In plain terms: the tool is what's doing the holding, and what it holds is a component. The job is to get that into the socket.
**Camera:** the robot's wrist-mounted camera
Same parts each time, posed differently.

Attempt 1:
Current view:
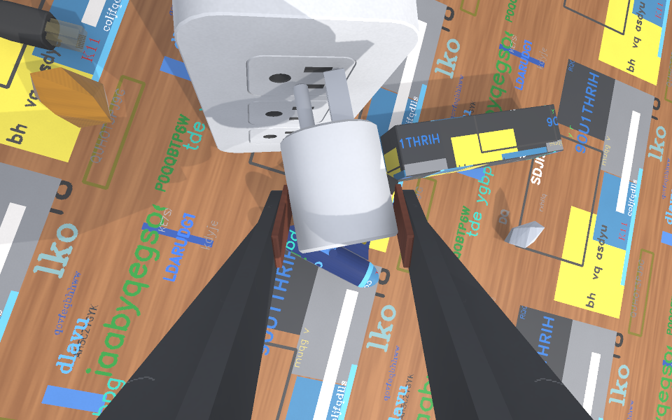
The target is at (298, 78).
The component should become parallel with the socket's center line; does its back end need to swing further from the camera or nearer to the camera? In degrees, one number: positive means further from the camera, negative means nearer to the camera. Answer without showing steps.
+2
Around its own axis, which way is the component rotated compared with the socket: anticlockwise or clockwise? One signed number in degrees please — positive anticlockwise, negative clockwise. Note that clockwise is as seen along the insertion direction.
+14

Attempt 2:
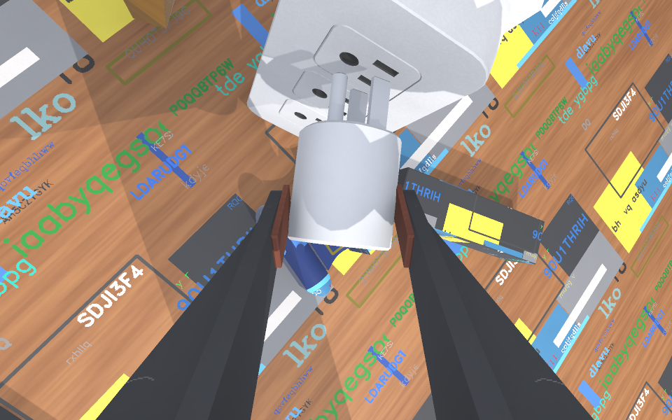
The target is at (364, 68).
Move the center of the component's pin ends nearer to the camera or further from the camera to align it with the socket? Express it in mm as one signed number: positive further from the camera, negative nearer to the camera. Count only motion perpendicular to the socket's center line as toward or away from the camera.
+5
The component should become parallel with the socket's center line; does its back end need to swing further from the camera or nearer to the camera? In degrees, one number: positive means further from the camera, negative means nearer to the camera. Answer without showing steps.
-3
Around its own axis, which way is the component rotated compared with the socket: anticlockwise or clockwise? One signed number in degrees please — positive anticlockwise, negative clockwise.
-10

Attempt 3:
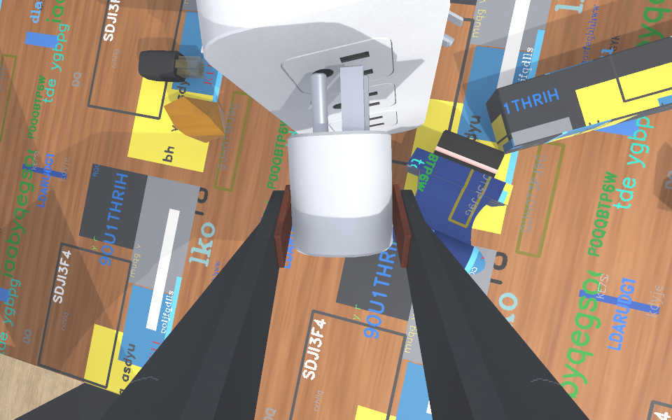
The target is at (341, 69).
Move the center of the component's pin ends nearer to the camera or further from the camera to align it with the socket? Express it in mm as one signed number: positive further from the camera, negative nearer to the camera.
+5
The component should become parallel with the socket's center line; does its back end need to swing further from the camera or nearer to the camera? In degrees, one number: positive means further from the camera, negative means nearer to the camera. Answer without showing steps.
-10
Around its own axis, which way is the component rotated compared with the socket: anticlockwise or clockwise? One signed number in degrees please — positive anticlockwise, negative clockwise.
+2

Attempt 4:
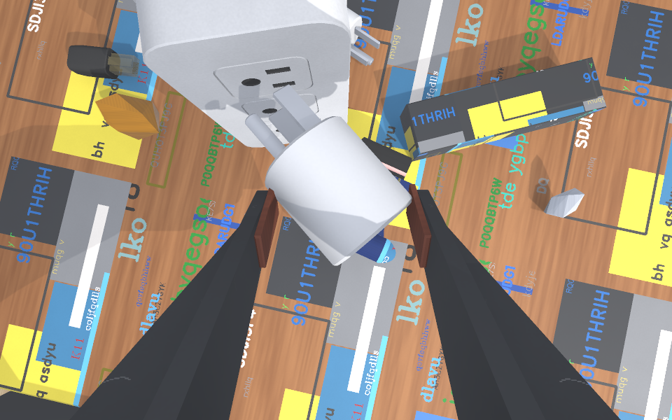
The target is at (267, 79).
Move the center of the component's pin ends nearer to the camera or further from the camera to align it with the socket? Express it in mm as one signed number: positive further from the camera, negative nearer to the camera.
+17
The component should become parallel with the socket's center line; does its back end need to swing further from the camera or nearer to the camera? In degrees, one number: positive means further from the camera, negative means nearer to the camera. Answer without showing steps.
+8
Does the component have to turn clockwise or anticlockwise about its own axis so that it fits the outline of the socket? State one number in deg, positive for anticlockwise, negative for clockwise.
+23

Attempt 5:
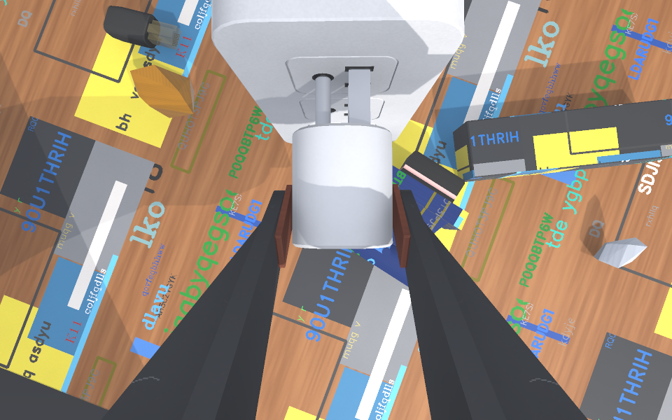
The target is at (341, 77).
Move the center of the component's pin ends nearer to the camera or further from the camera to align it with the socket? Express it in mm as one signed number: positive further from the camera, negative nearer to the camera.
0
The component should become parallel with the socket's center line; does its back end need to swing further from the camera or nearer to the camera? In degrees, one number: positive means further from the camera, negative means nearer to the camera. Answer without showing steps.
0
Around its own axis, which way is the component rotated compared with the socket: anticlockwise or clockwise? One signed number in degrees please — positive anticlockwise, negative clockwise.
0
